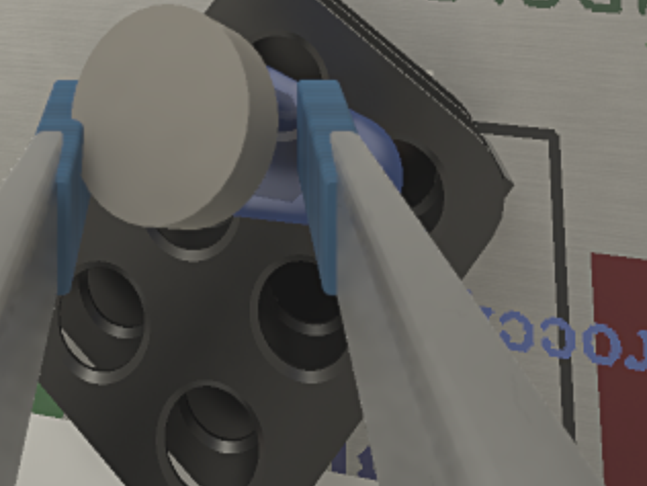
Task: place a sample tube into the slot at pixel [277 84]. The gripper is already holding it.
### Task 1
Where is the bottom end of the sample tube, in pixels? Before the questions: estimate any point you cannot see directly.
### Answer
[353, 170]
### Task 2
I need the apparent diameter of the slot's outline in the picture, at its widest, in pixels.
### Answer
98 px
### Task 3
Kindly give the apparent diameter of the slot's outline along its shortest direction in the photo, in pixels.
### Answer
87 px
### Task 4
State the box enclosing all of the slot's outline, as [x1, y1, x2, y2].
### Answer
[233, 36, 322, 133]
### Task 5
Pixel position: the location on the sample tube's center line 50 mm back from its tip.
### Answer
[279, 147]
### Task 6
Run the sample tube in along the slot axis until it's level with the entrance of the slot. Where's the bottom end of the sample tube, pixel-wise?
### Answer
[354, 131]
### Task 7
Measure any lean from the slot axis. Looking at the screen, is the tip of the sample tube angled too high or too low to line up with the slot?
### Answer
Too low
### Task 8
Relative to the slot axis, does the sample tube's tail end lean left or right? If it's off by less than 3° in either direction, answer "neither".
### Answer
left
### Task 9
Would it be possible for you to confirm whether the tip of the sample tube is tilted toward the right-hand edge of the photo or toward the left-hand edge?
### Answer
It is tilted toward the right-hand edge.
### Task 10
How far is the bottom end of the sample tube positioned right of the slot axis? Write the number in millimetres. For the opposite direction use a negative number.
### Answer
21
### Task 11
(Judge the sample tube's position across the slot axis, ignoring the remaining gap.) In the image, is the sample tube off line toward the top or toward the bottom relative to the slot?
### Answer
Toward the bottom
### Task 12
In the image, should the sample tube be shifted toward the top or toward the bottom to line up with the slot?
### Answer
Toward the top
